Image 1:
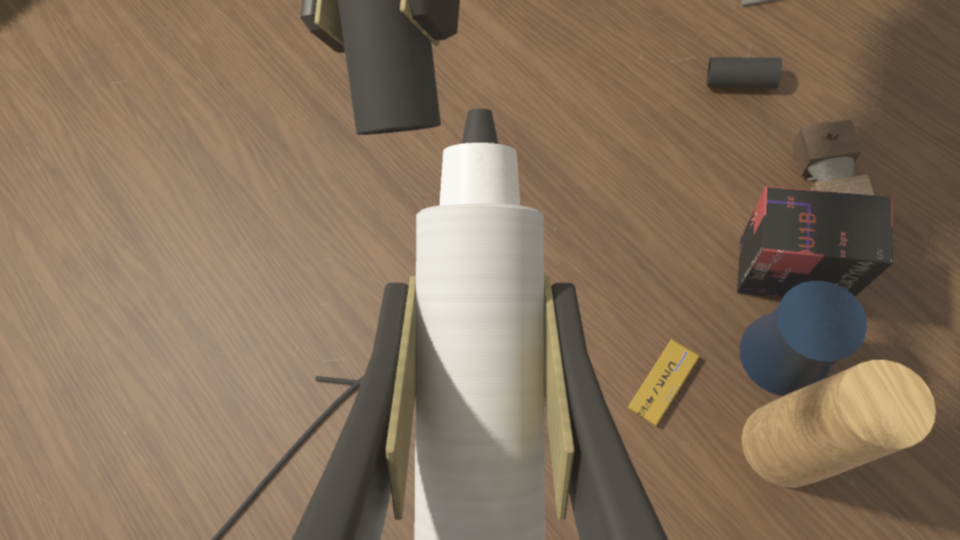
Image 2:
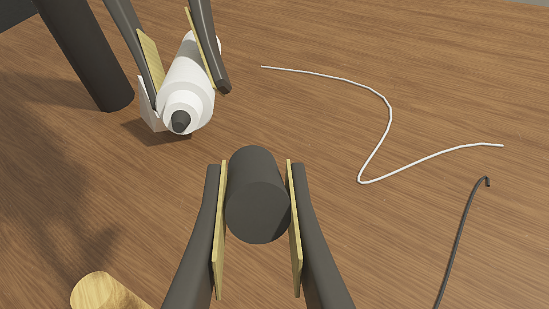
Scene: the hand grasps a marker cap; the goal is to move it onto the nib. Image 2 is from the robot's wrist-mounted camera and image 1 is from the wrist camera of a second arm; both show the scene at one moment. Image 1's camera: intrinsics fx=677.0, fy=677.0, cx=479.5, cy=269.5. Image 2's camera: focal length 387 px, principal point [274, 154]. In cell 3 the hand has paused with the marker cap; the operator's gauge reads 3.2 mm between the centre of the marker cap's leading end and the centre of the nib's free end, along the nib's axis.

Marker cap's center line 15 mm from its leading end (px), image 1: [389, 54]
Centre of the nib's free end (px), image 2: [178, 127]

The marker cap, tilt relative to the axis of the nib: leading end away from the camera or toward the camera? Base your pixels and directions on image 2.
Away
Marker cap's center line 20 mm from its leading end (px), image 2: [255, 188]
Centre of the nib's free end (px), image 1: [480, 111]
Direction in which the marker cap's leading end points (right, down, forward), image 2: [-0.10, -0.26, 0.96]
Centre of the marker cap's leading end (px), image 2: [252, 168]
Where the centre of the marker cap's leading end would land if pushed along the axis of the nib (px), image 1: [399, 145]
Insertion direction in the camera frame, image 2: [-0.09, -0.50, 0.86]

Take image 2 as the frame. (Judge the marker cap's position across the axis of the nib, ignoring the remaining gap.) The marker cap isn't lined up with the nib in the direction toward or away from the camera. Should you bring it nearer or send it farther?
Nearer
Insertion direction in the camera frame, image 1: [0.00, 1.00, -0.06]

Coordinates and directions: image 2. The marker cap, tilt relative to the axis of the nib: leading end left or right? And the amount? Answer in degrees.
1° right

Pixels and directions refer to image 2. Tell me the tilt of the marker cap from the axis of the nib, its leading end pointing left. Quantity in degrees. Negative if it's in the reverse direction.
-1
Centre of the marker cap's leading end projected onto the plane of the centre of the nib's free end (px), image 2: [252, 164]

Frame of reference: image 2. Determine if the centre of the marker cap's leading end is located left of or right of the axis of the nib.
Right

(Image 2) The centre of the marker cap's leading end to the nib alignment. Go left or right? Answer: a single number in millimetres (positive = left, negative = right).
26
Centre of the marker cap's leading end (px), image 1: [399, 130]
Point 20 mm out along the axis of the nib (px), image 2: [169, 157]
